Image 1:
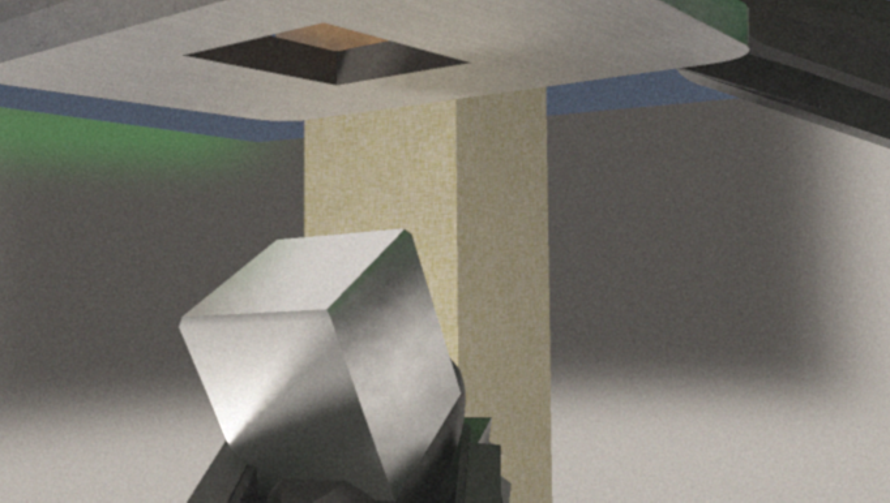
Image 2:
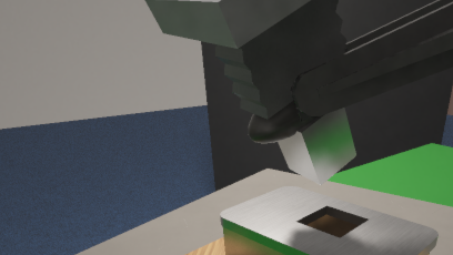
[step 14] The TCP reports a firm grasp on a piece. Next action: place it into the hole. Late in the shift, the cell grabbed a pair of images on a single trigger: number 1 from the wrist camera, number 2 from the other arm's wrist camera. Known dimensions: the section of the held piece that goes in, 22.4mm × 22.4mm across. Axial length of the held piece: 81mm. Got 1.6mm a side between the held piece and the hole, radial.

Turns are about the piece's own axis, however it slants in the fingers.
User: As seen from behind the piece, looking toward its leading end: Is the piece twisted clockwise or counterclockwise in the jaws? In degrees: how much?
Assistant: Counterclockwise, 19°
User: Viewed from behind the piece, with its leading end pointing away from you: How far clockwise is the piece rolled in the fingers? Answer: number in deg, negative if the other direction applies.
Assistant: -19
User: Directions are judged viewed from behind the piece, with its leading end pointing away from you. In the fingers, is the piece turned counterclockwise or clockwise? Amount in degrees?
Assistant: Counterclockwise, 19°
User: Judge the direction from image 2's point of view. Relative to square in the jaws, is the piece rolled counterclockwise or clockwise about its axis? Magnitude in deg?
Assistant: Counterclockwise, 19°
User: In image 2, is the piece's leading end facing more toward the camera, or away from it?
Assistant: Away
